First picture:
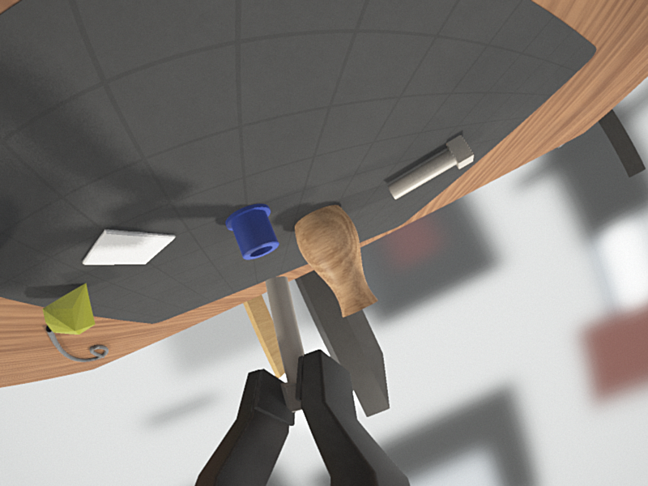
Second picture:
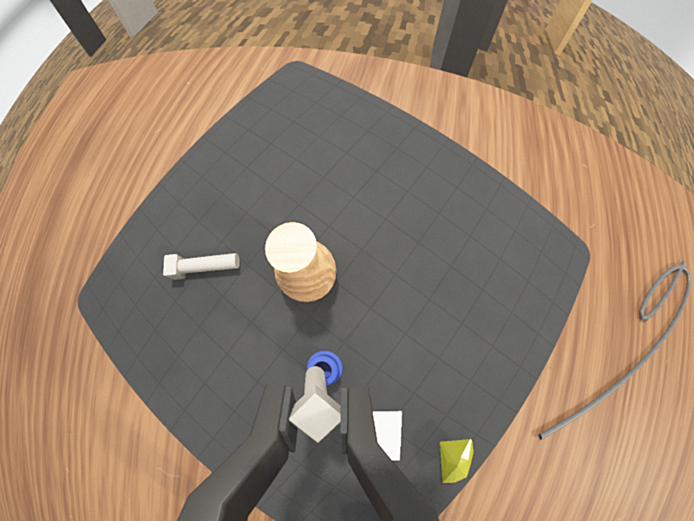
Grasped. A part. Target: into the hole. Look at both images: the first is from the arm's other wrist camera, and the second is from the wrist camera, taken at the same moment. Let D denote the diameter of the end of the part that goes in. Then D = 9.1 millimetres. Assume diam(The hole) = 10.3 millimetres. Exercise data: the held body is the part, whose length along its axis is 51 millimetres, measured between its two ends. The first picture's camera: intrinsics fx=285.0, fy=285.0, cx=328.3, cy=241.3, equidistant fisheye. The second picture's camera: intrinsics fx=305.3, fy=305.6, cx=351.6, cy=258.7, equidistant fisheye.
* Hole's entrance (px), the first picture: (261, 251)
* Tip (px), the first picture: (276, 279)
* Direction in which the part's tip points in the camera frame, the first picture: [-0.24, -0.92, 0.32]
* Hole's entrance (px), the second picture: (322, 370)
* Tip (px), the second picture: (315, 375)
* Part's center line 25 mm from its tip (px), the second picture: (315, 392)
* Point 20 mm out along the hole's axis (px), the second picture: (318, 374)
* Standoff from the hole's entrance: 13.6 mm
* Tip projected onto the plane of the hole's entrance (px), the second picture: (318, 372)
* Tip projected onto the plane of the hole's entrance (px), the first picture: (263, 249)

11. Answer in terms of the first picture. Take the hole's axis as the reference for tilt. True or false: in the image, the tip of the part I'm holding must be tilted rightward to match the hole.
False

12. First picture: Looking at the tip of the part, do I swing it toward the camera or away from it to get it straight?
Toward

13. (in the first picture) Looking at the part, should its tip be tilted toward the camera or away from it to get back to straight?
toward

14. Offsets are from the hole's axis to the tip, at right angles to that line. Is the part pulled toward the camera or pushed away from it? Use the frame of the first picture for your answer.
pulled

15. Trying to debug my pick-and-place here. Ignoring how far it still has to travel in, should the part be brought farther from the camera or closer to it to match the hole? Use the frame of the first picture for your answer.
Farther

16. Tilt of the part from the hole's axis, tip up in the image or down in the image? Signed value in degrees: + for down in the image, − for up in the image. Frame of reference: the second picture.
-10

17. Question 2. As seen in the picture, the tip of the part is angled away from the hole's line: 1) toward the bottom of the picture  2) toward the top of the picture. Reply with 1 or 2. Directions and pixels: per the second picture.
2
